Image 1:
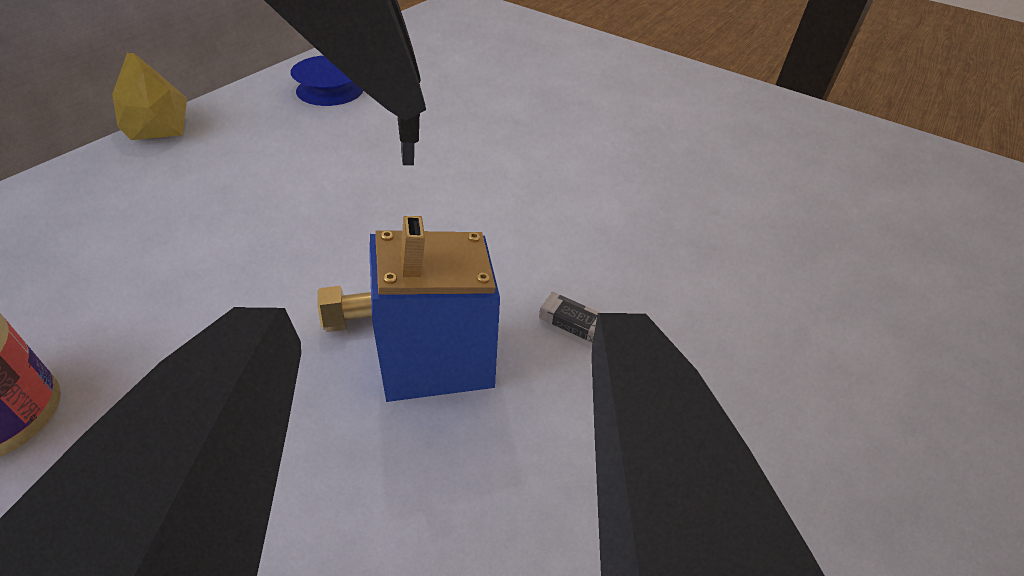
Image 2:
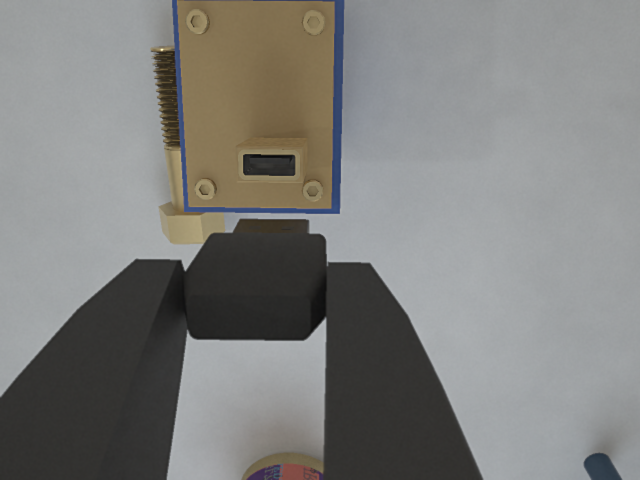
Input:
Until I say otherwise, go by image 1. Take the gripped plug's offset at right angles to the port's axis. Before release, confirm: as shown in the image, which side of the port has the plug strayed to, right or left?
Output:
Left
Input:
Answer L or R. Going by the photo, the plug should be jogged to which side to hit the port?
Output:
R
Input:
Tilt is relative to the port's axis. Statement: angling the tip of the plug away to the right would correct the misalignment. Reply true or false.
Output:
false
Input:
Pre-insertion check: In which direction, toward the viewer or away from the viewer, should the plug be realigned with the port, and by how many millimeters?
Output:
Away from the viewer, 6.0 mm
